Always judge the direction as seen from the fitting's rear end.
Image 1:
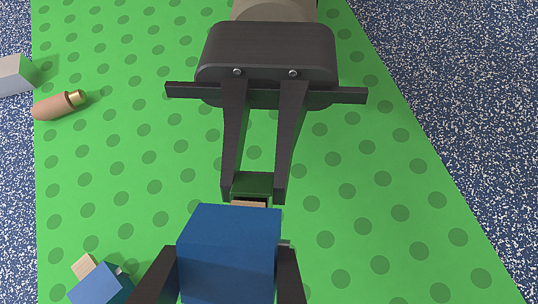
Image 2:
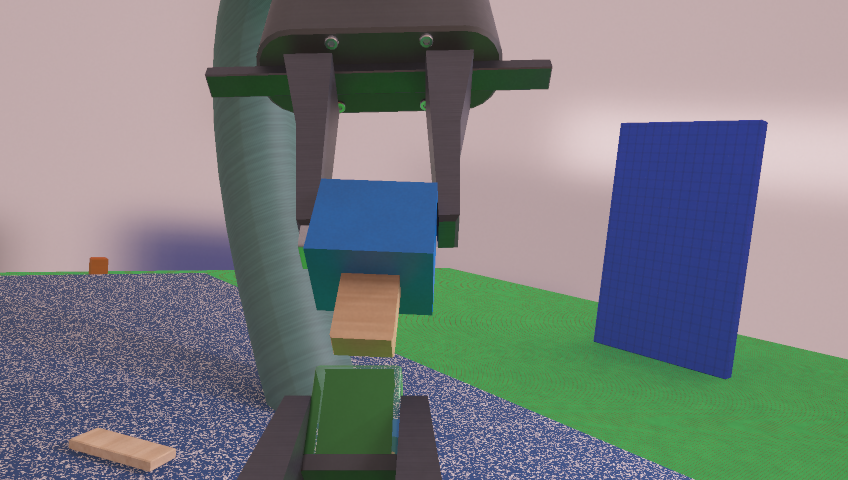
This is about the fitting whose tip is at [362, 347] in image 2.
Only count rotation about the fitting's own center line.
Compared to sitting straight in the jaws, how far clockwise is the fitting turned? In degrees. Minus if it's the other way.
0.0

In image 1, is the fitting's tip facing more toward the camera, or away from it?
Away

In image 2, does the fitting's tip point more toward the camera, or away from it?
Toward
